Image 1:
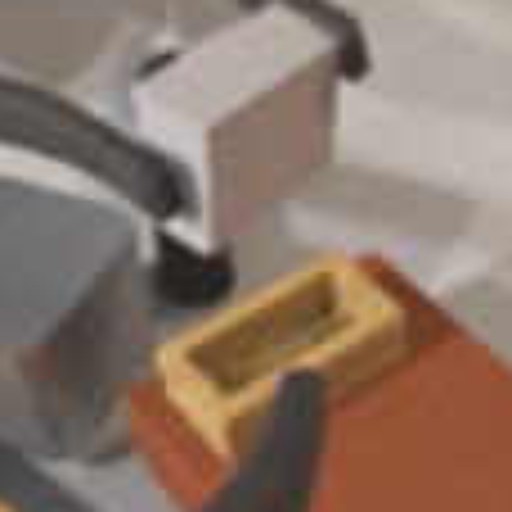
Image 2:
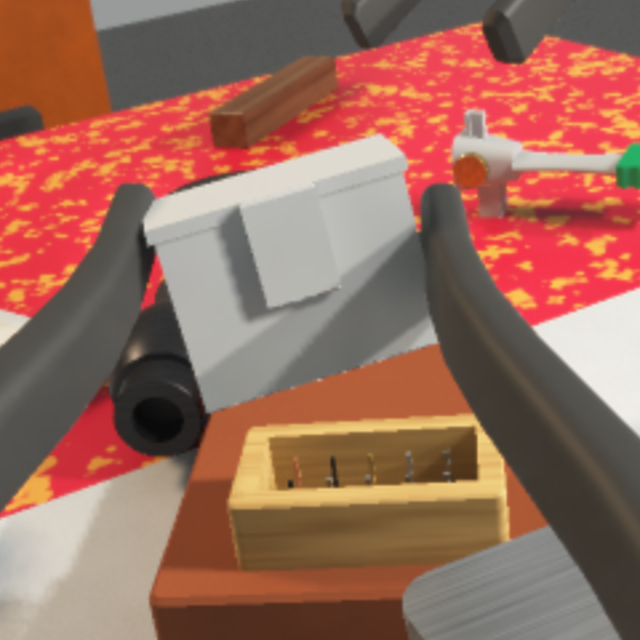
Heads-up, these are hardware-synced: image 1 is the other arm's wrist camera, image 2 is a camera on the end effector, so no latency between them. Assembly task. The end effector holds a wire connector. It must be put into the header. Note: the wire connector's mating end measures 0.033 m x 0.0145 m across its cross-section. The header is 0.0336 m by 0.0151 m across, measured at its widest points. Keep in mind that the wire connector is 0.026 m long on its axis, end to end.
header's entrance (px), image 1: [280, 331]
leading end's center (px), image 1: [242, 191]
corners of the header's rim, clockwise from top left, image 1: [181, 352], [330, 267], [377, 310], [226, 401]
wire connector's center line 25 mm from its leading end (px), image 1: [242, 70]
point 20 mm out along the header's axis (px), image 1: [265, 251]
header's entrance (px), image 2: [367, 457]
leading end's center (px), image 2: [318, 358]
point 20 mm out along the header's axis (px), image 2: [353, 342]
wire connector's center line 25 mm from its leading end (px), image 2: [271, 190]
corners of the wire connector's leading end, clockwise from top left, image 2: [200, 373], [419, 307], [445, 342], [207, 415]
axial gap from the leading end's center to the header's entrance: 24.0 mm
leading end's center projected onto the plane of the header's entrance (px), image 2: [339, 503]
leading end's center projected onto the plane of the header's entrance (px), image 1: [261, 288]
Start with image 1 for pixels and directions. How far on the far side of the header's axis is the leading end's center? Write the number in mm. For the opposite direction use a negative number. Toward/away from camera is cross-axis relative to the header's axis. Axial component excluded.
12.0
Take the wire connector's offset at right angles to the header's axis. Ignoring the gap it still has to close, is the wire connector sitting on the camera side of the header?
No
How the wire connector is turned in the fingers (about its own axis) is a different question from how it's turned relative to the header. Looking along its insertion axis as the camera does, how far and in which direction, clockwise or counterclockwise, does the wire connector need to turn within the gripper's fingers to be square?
It needs to turn 10° clockwise in the fingers.
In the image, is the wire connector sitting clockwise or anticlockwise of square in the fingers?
anticlockwise
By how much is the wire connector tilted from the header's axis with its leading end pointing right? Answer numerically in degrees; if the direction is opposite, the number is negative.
-9
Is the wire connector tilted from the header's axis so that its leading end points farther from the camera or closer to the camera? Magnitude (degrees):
0 degrees
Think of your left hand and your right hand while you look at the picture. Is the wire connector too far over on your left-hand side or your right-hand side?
It's too far over on the left-hand side.
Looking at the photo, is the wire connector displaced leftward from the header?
Yes
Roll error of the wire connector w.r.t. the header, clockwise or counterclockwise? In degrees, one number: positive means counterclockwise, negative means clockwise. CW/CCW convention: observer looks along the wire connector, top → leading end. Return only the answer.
16
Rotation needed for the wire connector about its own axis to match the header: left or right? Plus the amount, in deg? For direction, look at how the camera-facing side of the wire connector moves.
left, 16 degrees
